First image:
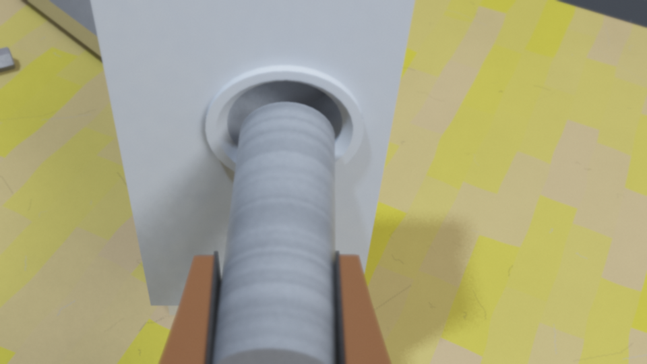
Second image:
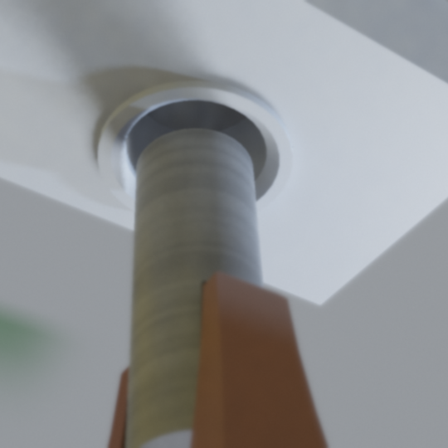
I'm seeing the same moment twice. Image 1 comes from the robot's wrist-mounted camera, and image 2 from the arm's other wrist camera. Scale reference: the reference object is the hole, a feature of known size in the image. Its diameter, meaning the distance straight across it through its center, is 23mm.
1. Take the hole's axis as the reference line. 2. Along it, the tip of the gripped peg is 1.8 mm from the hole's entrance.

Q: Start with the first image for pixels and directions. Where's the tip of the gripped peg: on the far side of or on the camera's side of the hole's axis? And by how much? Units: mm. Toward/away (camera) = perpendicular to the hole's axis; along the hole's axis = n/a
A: camera's side, 0.1 mm
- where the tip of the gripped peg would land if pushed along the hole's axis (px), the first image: (287, 131)
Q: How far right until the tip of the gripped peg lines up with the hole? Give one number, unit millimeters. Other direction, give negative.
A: -0.5
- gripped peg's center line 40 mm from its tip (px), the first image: (277, 312)
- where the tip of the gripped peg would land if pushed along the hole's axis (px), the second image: (194, 165)
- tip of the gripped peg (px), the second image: (194, 172)
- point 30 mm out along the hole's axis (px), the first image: (284, 255)
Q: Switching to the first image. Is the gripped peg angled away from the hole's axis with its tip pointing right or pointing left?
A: right
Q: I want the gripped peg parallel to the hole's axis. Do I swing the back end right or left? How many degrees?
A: right, 2°
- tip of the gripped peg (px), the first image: (287, 138)
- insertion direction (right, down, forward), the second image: [-0.03, -0.74, 0.67]
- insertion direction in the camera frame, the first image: [-0.03, -0.74, 0.67]
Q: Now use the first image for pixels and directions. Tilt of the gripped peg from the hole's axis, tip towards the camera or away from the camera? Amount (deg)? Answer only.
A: away, 1°
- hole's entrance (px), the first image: (284, 132)
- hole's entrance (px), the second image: (195, 163)
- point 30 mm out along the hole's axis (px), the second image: (192, 314)
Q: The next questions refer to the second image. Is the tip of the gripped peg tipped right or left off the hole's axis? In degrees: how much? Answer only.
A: left, 2°
